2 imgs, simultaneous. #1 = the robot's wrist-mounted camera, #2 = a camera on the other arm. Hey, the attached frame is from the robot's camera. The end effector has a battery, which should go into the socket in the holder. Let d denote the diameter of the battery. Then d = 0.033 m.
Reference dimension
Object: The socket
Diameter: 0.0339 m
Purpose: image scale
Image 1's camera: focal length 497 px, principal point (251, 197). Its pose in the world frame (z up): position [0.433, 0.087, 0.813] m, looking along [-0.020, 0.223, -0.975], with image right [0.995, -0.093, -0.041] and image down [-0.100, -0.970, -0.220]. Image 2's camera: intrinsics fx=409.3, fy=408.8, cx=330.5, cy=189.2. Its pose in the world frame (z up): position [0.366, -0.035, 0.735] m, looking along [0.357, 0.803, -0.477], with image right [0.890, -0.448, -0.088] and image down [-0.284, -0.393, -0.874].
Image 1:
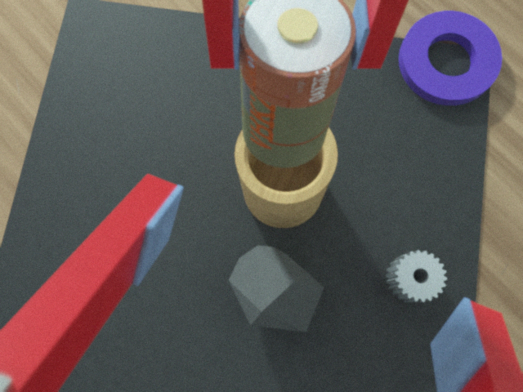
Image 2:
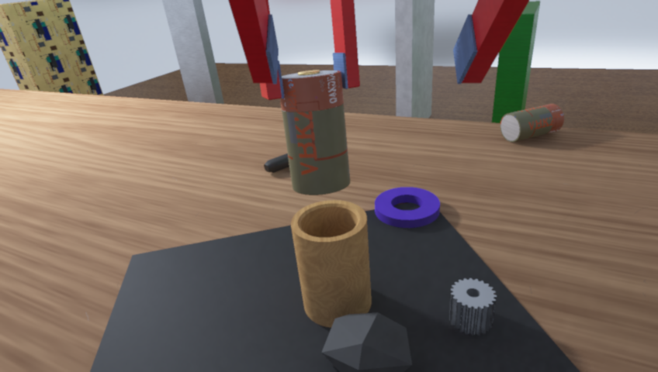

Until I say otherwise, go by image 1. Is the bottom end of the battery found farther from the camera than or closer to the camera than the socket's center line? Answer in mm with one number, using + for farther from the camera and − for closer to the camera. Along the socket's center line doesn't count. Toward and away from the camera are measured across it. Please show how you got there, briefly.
Image 1: leading end at (284, 130), socket at (285, 153)
Image 2: leading end at (321, 184), socket at (328, 219)
Let g be the gap along the axis, d the offset away from image 1's camera, and s the offset to the right in image 1
s ≈ -1.5 mm
In image 1 it looks 9.2 mm out along the axis: 0.31 g + 0.95 d + 0.01 s = 9.2
In image 2 it looks 19.9 mm out along the axis: 0.84 g + 0.53 d + 0.12 s = 19.9
Solving: g = 22.4 mm, d = 2.4 mm
Final answer: 2.4

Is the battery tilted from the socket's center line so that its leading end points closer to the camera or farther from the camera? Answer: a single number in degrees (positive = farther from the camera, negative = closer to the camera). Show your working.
If it were straight, the battery would be seen about 20° from end-on
It's seen about 28° from end-on
Its top leans 28 - 20 = 8° farther from the camera, so its leading end points closer to the camera
Final answer: -8
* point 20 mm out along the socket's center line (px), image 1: (287, 138)
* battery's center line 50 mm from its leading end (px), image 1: (294, 51)
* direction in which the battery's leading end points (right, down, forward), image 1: [0.00, 0.35, 0.94]
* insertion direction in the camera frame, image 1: [0.04, 0.22, 0.97]
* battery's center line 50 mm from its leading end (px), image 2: (311, 95)
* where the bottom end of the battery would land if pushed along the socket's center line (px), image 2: (325, 217)
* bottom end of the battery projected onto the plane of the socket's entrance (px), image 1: (282, 147)

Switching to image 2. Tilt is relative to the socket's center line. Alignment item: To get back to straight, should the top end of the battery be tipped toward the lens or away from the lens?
The top end should be tipped 8° toward the lens.

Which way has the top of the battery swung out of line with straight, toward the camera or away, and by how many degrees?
Away from the camera, 8°
